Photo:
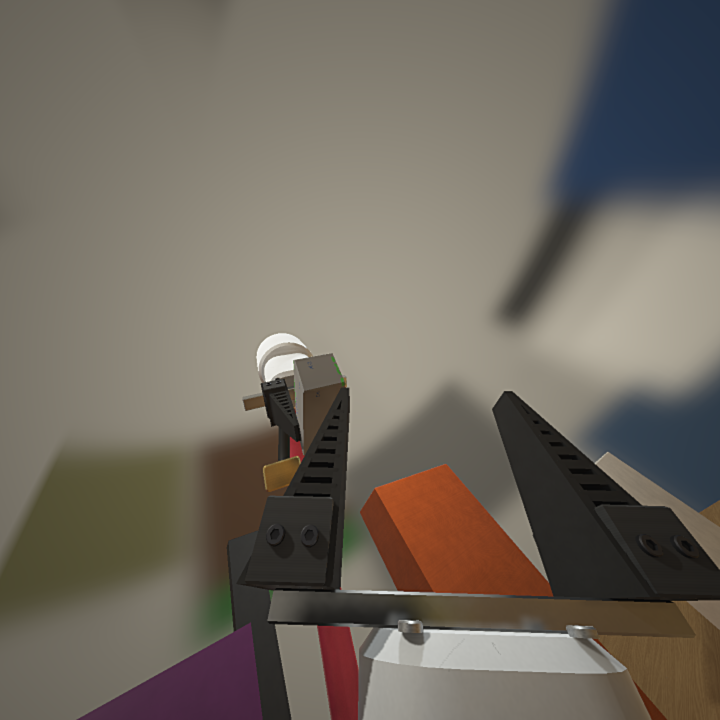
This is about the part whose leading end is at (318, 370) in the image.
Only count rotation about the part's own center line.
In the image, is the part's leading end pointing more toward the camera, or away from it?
toward
